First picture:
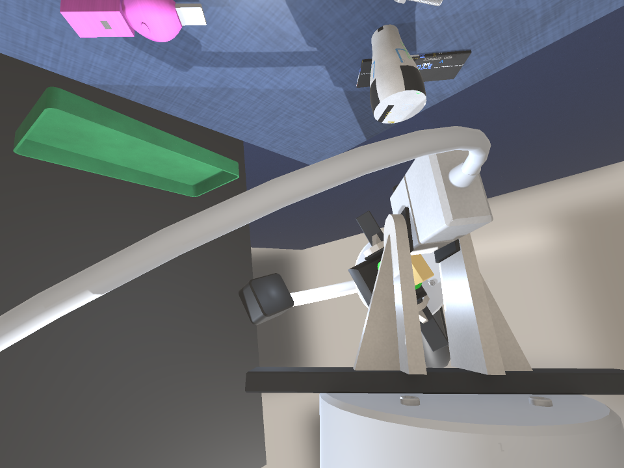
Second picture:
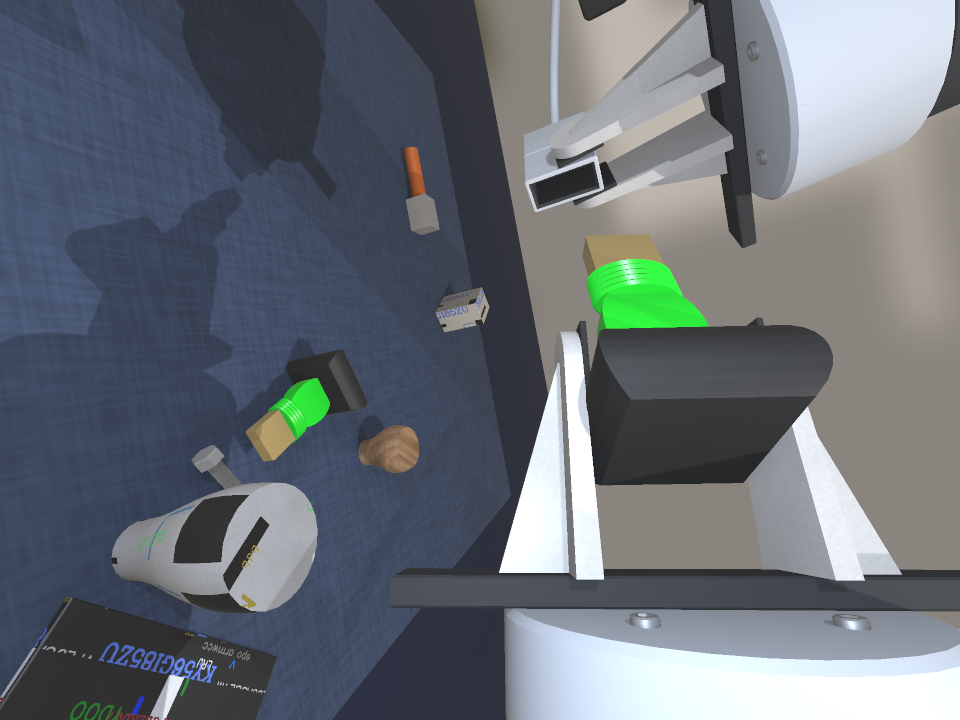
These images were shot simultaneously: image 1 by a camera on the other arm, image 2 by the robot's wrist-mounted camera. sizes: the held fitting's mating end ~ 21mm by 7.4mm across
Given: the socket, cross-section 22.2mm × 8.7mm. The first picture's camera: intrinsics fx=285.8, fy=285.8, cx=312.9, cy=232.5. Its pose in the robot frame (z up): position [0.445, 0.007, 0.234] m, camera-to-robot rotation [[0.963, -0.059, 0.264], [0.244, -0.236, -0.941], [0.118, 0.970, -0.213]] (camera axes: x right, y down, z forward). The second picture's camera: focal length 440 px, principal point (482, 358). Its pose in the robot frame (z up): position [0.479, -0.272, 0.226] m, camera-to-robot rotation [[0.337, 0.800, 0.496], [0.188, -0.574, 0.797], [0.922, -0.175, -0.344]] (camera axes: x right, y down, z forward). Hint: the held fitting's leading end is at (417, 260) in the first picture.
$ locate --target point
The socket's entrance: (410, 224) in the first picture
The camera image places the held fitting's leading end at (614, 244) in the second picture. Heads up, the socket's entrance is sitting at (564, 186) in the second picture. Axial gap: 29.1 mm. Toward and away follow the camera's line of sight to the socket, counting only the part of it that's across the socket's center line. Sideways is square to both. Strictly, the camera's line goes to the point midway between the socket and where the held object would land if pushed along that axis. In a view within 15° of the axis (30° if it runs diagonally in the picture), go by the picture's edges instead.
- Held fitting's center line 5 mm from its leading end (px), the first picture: (414, 262)
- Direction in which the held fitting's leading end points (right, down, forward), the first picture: [-0.01, -0.33, -0.95]
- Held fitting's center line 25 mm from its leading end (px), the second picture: (632, 290)
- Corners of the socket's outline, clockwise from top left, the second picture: (532, 186), (591, 164), (596, 186), (538, 206)
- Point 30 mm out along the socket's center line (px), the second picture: (571, 230)
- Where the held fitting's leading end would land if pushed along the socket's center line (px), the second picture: (602, 200)
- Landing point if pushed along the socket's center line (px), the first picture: (441, 248)
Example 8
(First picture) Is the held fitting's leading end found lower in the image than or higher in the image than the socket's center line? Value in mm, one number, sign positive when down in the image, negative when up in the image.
+11
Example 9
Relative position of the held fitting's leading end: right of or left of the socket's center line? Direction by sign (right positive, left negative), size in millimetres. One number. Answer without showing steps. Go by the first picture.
+12
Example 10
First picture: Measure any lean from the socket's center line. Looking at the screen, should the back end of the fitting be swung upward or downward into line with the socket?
upward
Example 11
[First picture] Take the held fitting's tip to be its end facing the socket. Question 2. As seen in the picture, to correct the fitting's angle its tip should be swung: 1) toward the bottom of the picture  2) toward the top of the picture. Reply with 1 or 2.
1
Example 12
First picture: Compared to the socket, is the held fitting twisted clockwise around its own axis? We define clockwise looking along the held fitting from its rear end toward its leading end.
Yes
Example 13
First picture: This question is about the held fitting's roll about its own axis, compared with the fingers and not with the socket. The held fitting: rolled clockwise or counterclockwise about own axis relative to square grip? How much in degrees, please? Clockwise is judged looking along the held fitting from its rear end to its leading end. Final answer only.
Clockwise, 1 deg
